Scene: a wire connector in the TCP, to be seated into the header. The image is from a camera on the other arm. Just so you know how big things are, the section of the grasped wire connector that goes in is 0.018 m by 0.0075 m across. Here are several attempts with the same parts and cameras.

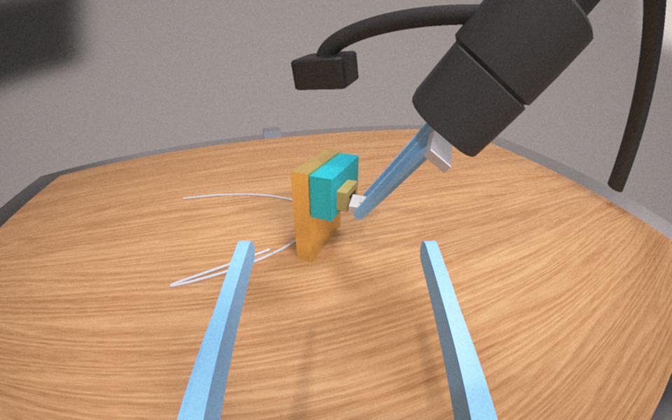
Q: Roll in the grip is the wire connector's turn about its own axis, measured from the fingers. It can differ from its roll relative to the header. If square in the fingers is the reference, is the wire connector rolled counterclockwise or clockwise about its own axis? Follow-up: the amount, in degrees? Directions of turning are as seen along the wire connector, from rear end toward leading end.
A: 0°
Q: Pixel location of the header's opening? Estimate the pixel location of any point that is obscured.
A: [352, 196]

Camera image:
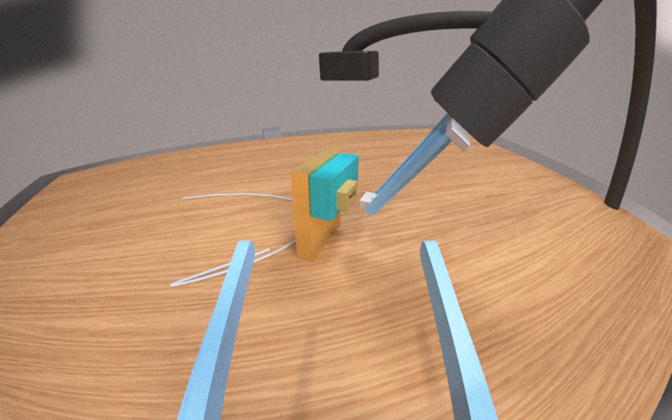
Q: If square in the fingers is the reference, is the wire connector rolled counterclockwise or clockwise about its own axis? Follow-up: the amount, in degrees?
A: 0°
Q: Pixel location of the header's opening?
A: [352, 196]

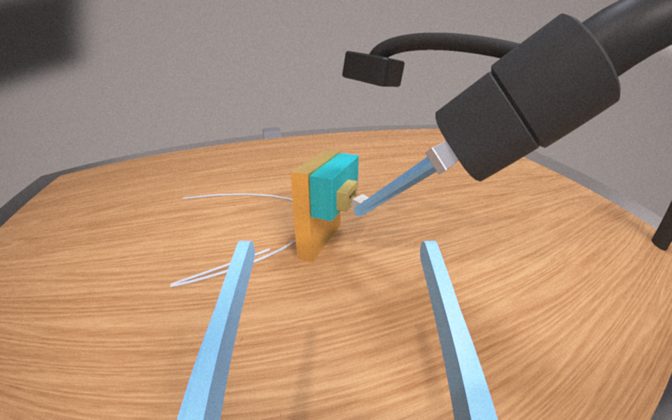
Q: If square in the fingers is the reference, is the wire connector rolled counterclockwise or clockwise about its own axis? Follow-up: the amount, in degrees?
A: clockwise, 4°
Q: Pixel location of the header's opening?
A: [352, 196]

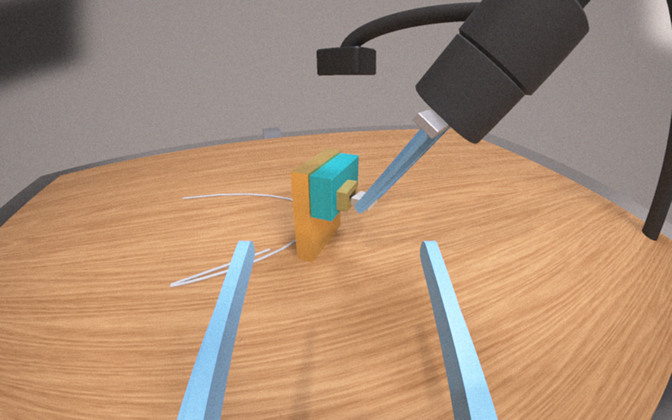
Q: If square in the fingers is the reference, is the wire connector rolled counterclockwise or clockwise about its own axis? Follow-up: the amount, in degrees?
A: 0°
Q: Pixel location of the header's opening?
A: [352, 196]

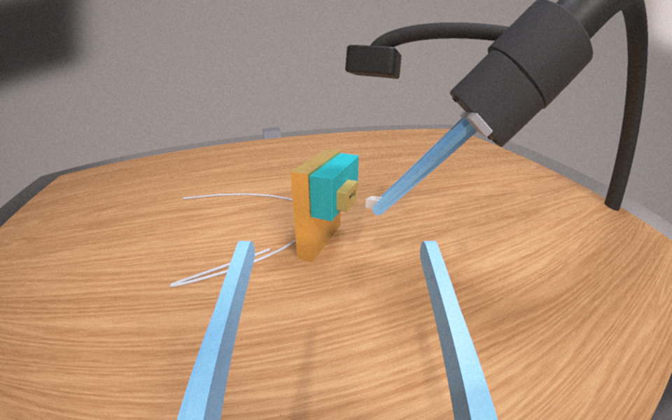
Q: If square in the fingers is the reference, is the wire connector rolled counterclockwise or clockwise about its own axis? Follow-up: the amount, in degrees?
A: clockwise, 7°
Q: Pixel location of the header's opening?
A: [352, 196]

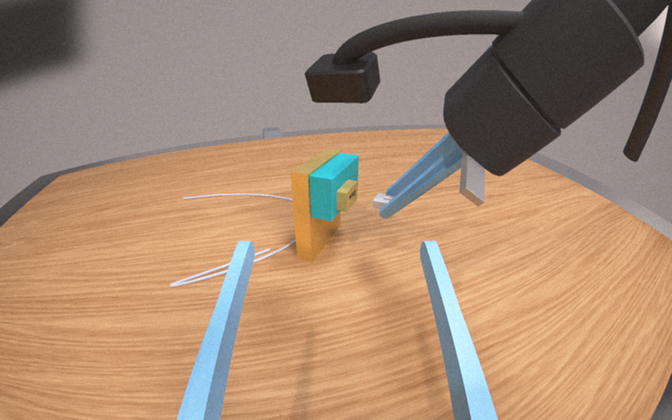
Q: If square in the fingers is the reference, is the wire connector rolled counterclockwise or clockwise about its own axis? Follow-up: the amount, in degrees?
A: clockwise, 24°
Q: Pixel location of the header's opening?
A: [352, 196]

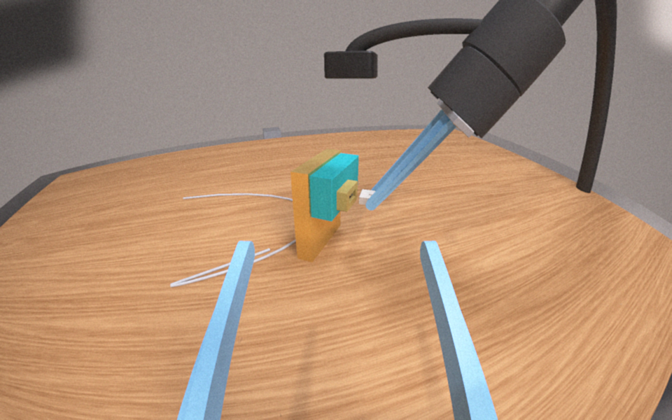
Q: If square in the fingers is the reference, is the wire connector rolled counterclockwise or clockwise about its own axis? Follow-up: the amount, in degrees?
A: 0°
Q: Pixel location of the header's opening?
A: [352, 196]

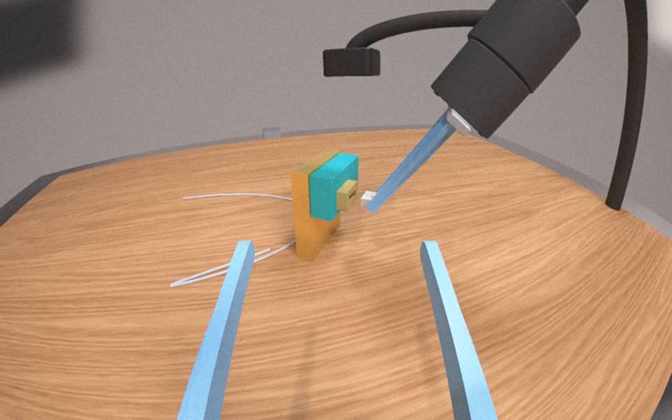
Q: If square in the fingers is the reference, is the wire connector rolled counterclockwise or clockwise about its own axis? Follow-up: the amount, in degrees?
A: 0°
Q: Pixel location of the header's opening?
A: [352, 196]
